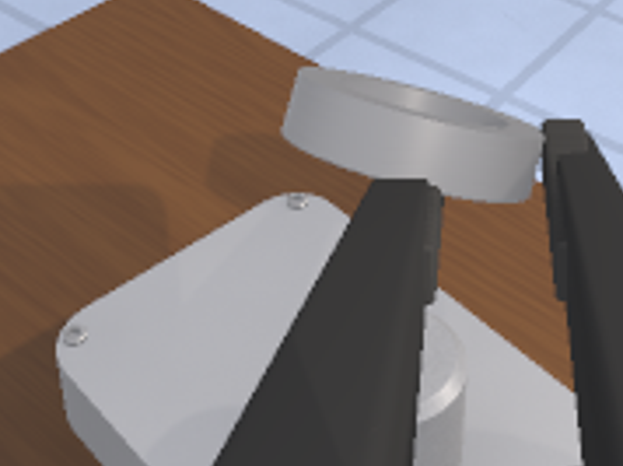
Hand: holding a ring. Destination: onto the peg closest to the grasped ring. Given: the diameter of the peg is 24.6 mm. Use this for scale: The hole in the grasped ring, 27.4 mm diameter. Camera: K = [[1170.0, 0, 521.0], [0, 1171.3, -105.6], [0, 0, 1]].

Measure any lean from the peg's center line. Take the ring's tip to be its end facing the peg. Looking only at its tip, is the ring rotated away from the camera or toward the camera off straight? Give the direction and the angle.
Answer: Toward the camera, 31.1°
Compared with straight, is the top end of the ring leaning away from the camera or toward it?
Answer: Away
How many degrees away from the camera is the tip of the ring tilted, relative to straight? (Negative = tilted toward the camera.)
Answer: -31.1°
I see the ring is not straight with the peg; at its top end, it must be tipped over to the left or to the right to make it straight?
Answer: It must be tipped to the left.
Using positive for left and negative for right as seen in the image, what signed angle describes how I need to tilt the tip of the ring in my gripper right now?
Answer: -14.1°
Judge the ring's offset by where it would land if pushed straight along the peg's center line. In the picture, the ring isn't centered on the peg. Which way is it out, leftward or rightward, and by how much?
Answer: Rightward, 1.0 mm
